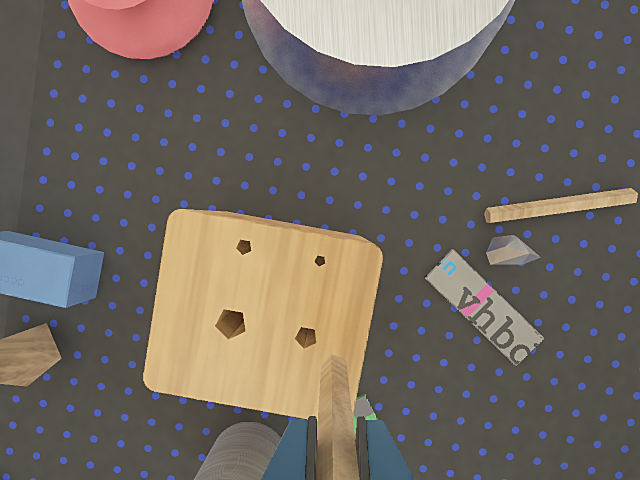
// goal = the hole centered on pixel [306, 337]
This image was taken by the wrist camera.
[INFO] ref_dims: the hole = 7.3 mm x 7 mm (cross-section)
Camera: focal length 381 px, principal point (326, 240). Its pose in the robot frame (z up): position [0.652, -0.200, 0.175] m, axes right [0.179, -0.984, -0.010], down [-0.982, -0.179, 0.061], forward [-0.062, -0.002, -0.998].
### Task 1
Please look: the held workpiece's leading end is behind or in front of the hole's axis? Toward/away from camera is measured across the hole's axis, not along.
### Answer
Behind
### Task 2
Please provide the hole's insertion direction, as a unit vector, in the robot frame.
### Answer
[0.00, 0.00, -1.00]
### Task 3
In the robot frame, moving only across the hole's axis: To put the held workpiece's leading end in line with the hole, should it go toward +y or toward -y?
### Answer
+y
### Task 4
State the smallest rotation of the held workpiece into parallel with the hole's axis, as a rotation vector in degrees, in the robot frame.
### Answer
[0, 0, 0]
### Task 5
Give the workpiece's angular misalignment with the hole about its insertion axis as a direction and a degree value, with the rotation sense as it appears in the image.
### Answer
clockwise 13 deg
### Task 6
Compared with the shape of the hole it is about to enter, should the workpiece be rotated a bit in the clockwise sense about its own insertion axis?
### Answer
No
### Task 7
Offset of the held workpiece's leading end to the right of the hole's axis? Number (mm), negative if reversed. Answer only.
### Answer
9.1
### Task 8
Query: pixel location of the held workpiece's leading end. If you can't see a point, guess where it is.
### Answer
(334, 366)
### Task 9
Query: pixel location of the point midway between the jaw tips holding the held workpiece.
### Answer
(336, 435)
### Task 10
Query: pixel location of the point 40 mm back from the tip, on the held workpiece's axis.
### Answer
(337, 460)
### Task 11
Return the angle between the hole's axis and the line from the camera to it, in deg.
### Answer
18 deg
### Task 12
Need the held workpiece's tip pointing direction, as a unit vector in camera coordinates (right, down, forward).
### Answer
[0.01, -0.06, 1.00]
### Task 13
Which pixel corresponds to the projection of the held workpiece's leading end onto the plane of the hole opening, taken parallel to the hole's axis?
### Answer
(333, 342)
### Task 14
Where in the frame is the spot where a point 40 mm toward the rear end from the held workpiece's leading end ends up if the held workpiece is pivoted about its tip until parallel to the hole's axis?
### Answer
(337, 460)
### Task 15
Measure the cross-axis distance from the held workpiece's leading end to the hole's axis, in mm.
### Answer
9.2 mm
